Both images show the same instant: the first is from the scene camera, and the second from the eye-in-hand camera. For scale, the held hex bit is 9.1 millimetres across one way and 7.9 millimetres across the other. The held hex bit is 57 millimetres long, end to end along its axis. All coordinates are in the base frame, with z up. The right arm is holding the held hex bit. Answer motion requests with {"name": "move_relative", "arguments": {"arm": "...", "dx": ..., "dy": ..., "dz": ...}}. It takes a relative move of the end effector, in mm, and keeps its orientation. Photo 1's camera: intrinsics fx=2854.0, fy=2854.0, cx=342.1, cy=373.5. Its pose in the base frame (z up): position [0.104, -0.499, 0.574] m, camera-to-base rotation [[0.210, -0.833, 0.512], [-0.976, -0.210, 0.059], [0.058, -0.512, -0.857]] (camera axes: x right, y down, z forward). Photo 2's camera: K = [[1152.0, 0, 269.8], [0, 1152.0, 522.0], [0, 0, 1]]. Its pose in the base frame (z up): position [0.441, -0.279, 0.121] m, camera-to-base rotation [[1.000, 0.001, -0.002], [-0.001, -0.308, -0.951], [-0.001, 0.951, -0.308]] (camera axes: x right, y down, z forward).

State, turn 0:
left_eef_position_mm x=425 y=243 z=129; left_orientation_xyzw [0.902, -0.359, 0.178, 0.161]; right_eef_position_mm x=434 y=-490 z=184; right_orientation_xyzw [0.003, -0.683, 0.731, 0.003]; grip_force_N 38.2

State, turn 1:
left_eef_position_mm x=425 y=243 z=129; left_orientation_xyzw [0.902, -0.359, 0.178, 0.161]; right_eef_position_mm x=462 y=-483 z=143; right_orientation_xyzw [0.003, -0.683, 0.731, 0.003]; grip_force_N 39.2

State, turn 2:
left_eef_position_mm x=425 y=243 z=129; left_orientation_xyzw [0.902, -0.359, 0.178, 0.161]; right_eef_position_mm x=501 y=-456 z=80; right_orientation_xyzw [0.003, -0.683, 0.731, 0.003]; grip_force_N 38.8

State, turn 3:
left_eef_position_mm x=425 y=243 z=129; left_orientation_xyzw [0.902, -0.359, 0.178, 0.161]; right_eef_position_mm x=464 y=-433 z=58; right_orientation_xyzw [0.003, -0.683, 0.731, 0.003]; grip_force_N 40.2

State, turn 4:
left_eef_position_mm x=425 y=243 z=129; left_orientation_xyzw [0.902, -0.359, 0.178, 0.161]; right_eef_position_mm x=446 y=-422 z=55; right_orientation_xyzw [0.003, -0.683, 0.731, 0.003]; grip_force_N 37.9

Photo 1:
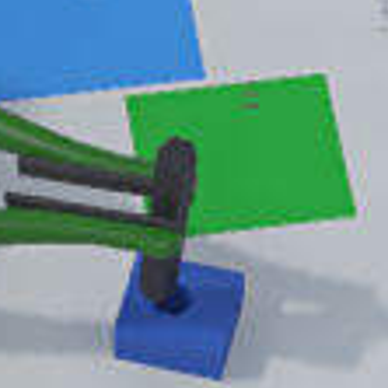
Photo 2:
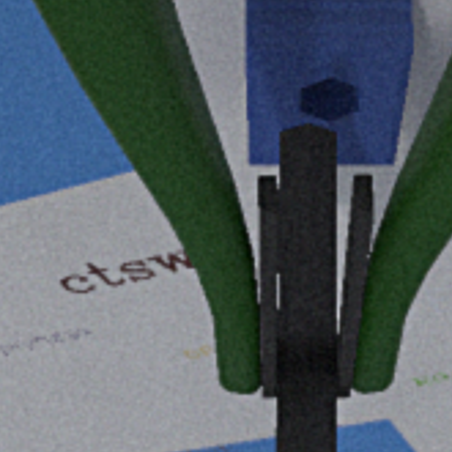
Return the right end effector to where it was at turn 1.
{"name": "move_relative", "arguments": {"arm": "right", "dx": 16, "dy": -61, "dz": 88}}
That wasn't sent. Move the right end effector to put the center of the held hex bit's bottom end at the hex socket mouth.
{"name": "move_relative", "arguments": {"arm": "right", "dx": 3, "dy": -3, "dz": -8}}
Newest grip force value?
37.9 N
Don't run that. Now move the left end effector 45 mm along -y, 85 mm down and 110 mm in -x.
{"name": "move_relative", "arguments": {"arm": "left", "dx": -110, "dy": -45, "dz": -85}}
